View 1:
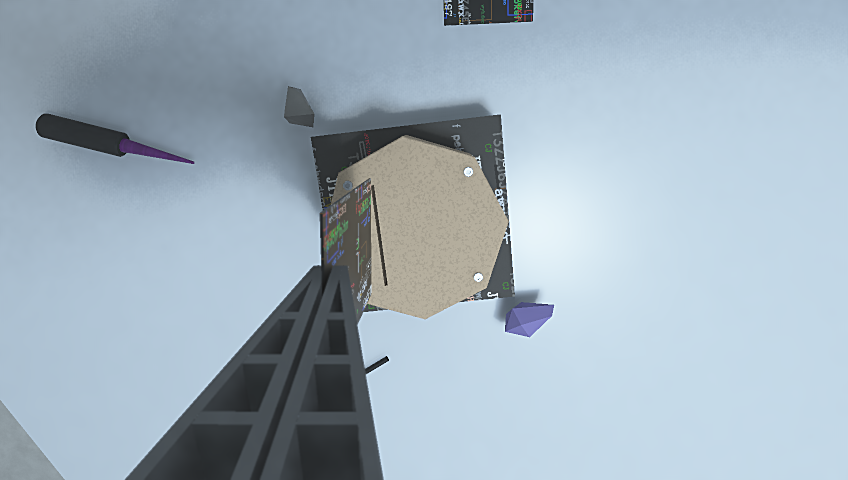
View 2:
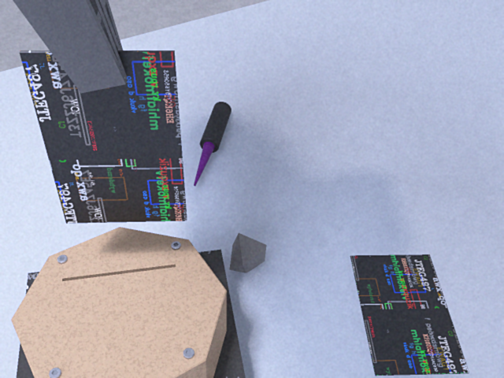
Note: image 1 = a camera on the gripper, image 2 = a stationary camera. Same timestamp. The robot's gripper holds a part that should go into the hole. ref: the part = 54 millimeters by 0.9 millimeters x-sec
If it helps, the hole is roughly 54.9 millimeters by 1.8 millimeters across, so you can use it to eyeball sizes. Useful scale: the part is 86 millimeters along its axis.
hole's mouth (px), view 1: (379, 236)
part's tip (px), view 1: (370, 237)
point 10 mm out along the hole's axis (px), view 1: (377, 240)
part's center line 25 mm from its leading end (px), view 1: (360, 251)
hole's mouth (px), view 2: (119, 272)
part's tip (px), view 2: (127, 221)
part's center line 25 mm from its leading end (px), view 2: (119, 180)
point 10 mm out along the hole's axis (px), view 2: (117, 259)
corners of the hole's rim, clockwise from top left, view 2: (63, 278), (174, 264), (174, 267), (63, 281)
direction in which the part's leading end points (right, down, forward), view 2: [-0.03, 0.75, 0.67]
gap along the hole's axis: 0.0364 m
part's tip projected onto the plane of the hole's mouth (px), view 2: (135, 271)
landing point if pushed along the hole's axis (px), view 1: (378, 222)

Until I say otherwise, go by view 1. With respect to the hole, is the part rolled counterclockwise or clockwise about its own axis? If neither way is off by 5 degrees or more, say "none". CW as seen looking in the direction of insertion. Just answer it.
clockwise

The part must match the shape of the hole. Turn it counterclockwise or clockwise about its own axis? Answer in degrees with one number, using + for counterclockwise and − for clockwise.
8

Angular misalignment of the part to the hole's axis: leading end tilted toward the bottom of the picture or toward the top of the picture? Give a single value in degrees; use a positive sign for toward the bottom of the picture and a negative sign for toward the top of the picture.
0

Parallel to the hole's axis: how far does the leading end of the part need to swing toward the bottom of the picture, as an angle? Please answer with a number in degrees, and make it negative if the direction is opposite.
0

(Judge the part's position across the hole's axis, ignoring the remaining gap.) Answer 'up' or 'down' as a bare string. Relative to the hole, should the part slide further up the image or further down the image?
down

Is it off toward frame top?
Yes

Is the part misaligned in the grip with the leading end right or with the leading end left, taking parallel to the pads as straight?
right
